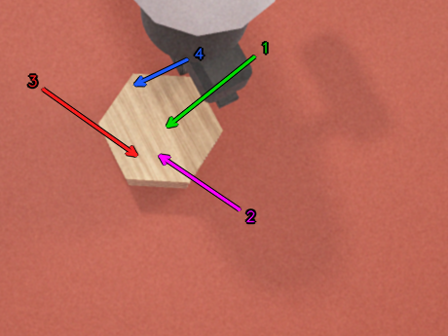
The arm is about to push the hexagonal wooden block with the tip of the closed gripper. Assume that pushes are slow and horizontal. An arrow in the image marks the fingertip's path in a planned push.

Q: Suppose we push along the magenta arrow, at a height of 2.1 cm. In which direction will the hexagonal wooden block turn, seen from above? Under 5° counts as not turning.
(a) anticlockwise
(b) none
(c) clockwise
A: c
